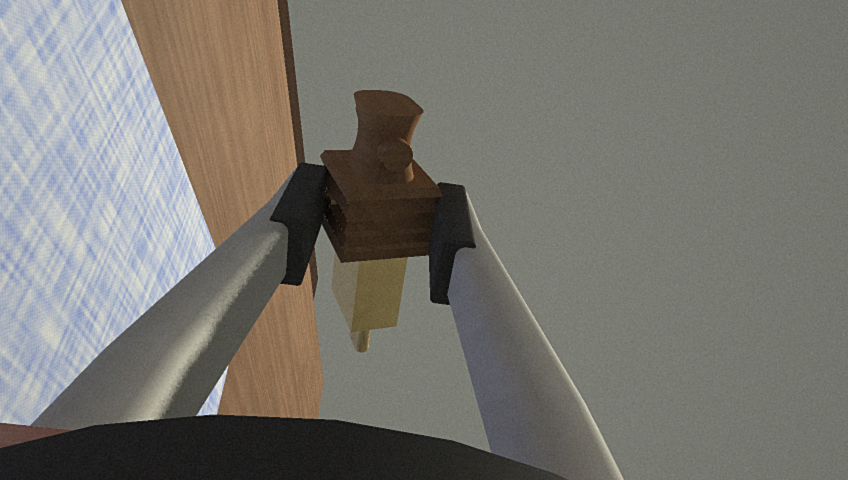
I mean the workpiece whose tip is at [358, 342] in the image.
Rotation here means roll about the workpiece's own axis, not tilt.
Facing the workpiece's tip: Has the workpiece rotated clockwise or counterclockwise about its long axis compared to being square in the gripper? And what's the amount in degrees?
22° clockwise
